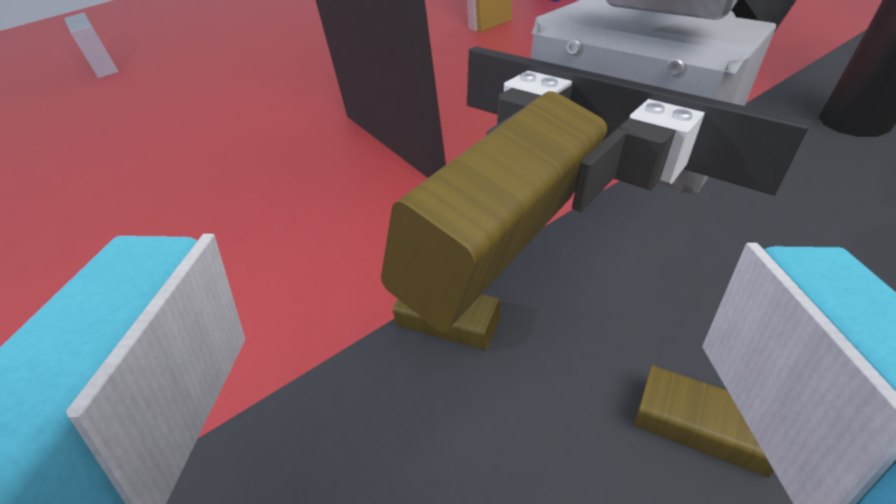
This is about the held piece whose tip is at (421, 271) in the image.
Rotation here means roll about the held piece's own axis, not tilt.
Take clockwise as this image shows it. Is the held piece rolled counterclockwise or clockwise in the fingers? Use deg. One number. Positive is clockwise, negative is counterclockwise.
16
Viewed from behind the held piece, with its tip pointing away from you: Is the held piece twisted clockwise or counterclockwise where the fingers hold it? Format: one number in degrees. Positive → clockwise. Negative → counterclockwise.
-16
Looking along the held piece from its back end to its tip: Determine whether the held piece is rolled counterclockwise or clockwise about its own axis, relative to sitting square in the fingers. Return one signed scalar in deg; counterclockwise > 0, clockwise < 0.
16
